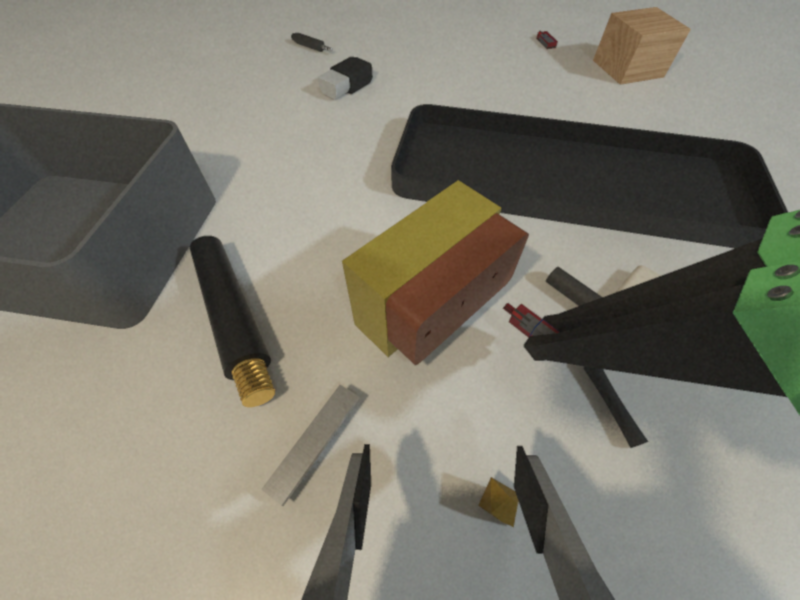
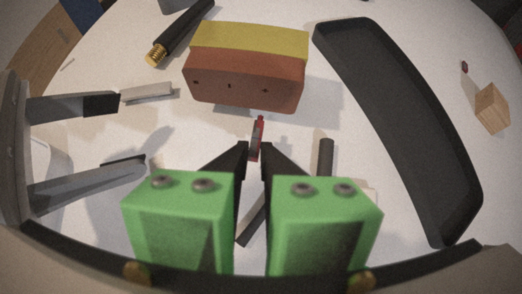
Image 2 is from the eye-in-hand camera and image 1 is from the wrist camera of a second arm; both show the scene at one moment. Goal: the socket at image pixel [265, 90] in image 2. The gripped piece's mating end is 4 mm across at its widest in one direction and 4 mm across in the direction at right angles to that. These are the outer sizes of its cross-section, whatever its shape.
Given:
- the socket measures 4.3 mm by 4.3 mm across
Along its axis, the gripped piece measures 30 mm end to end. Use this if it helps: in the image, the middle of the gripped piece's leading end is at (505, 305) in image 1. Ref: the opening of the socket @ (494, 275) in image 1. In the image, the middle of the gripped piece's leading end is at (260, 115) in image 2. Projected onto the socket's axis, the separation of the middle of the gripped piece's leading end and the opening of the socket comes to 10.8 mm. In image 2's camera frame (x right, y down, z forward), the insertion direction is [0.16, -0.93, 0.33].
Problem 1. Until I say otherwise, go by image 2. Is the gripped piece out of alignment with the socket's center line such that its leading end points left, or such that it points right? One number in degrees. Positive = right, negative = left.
0

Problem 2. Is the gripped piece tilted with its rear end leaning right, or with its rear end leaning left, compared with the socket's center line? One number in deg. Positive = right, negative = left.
0

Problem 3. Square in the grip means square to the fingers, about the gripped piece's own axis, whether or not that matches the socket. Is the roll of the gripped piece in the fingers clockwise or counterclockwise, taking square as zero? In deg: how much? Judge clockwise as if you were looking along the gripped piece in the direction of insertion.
Unclear from this view: probably between 29° clockwise and 13° counterclockwise. A closer look or another angle would help.

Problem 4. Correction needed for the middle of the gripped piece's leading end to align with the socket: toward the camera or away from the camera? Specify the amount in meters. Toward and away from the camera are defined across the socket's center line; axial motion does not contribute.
0.014 m toward

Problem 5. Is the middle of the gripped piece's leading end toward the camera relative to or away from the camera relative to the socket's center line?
Away

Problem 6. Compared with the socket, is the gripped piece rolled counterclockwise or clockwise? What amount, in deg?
Can't tell exactly from this view: somewhere between 16° clockwise and 26° counterclockwise. A closer look or another angle would help.

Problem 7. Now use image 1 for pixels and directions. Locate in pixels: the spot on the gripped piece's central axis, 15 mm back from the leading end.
(530, 324)

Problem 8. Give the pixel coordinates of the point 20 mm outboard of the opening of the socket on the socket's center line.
(529, 300)

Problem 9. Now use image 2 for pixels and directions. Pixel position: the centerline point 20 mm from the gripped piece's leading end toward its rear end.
(255, 144)

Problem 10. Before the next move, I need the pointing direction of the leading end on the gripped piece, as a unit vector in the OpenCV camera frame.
[0.16, -0.93, 0.33]

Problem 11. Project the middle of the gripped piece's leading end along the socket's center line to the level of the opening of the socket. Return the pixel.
(263, 102)

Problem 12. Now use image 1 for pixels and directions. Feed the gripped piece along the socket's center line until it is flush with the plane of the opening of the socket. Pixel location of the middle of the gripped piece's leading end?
(488, 292)
